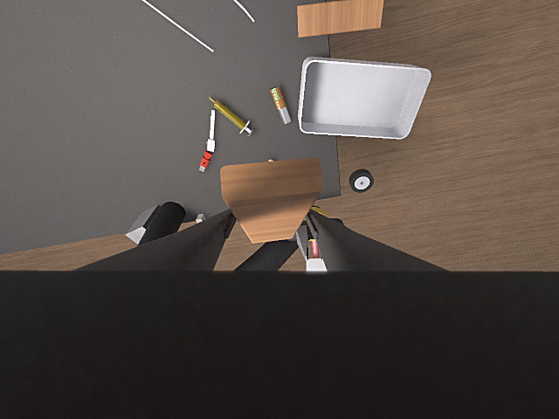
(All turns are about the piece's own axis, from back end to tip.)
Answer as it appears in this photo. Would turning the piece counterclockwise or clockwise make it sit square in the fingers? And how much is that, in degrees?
clockwise, 8°
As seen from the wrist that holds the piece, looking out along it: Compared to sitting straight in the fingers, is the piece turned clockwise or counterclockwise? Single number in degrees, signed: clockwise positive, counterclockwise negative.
-8
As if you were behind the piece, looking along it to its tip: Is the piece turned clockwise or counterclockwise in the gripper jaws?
counterclockwise
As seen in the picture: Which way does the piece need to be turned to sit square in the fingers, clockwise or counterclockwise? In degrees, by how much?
clockwise, 8°
